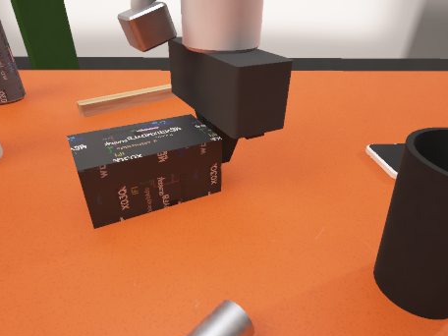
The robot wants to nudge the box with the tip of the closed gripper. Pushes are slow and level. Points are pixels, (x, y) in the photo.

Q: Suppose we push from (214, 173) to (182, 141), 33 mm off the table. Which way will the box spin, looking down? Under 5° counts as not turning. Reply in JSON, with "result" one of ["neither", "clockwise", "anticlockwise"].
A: {"result": "anticlockwise"}
